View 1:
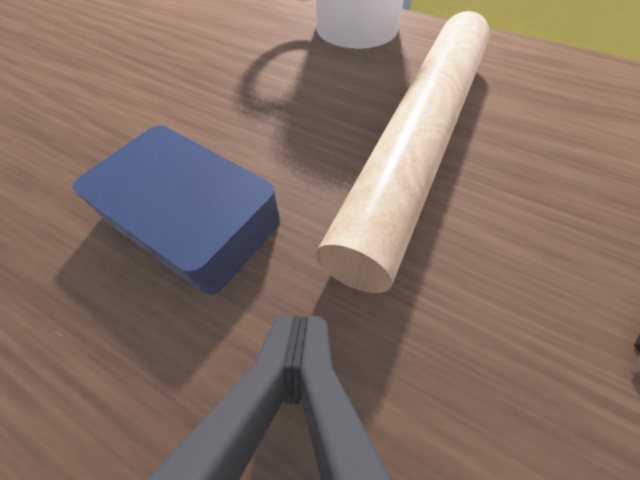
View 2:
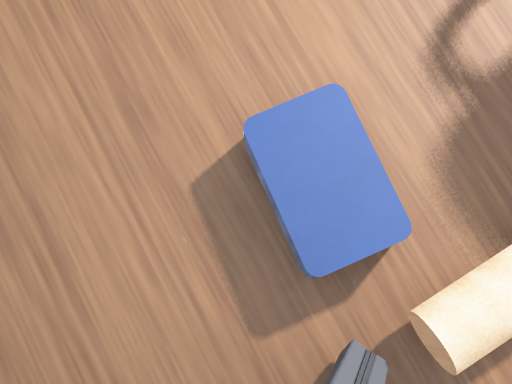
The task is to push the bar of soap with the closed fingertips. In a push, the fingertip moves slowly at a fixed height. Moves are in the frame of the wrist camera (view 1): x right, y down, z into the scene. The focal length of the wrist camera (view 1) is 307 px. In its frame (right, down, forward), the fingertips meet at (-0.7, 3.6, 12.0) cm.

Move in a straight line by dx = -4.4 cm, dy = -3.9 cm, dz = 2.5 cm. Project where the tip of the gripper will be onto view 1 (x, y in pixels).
(210, 232)

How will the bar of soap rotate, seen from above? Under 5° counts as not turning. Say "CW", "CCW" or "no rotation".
no rotation

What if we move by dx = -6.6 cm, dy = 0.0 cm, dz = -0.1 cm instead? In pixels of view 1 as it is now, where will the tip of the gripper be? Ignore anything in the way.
(130, 331)

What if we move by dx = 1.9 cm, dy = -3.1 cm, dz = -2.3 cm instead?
(355, 255)
